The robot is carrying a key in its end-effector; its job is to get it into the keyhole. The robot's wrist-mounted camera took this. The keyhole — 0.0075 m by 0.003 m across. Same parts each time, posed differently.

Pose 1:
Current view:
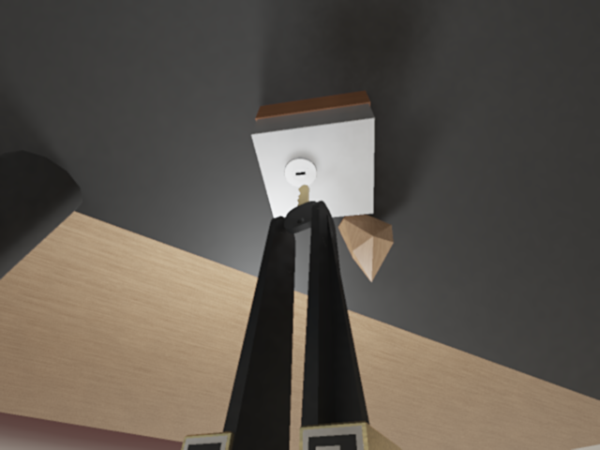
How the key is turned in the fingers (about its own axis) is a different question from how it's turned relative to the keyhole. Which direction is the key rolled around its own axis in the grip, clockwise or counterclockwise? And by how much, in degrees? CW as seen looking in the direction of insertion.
0°

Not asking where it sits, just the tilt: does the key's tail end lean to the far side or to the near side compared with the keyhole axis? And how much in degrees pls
Near side, 5°

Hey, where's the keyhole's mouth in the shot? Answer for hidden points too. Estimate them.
(300, 173)

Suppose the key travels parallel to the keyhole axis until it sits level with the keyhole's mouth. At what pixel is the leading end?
(304, 166)

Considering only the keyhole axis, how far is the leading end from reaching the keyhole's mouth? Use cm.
2.47 cm

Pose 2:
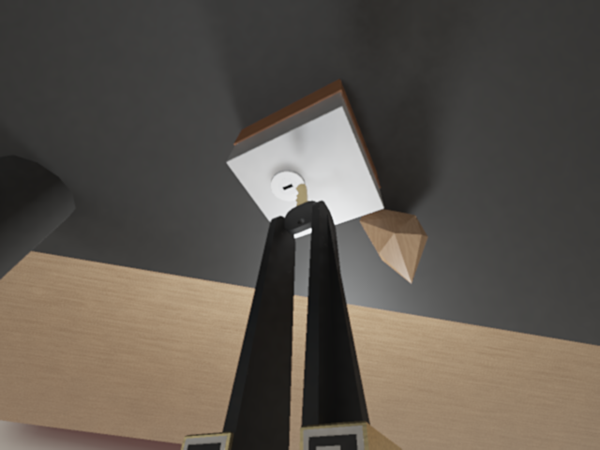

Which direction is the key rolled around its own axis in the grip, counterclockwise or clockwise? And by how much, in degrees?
0°

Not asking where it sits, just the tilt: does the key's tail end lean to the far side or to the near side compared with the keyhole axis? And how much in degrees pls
Near side, 3°

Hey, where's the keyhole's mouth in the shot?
(287, 187)

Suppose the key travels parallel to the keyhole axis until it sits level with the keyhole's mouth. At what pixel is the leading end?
(301, 180)

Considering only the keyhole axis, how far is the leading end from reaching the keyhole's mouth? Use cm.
0.65 cm
